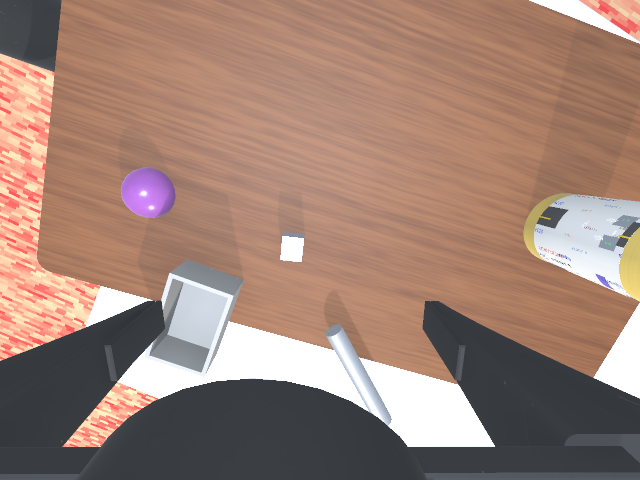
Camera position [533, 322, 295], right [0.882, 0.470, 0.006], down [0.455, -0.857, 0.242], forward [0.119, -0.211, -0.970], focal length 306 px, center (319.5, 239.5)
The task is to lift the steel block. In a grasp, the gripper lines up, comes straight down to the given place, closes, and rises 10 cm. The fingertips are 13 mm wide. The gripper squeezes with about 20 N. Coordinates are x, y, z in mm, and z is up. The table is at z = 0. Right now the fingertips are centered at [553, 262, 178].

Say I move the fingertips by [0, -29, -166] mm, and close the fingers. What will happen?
It's held firmly, and lifts cleanly.
